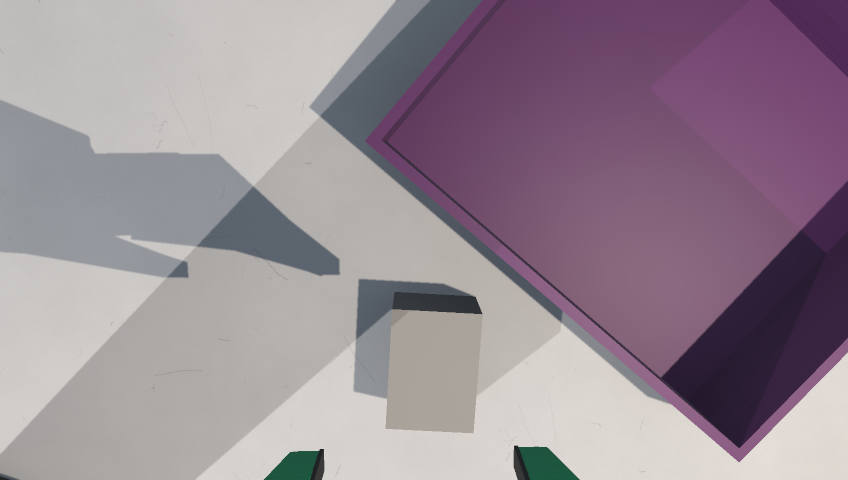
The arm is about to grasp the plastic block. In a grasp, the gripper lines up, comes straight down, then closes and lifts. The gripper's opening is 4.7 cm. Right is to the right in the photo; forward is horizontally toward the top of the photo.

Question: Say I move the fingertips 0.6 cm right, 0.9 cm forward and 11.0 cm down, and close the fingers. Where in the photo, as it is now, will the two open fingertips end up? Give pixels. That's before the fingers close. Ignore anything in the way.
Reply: (377, 309) and (487, 308)

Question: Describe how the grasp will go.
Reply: It's held firmly, and lifts cleanly.

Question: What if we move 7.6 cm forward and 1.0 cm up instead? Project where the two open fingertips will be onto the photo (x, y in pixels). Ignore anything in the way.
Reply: (308, 148) and (528, 145)

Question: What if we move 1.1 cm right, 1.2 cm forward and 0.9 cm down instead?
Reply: (372, 399) and (551, 396)

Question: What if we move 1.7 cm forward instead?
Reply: (322, 393) and (515, 389)

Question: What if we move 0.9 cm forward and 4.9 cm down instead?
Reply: (344, 358) and (488, 356)
